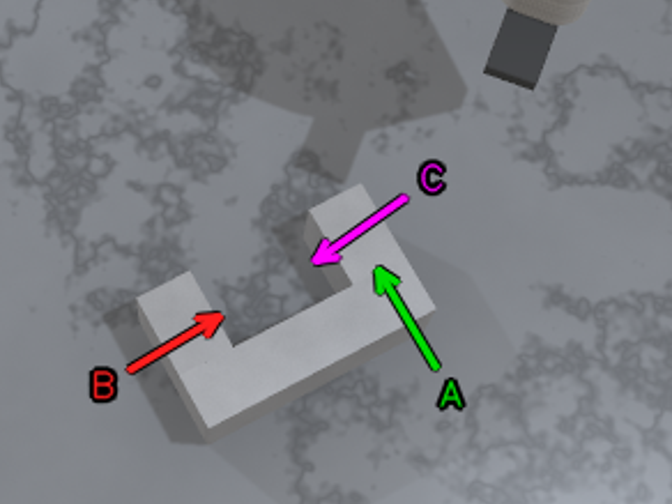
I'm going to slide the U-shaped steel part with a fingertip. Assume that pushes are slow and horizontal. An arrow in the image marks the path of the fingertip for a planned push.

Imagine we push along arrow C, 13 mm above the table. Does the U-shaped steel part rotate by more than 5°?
Yes
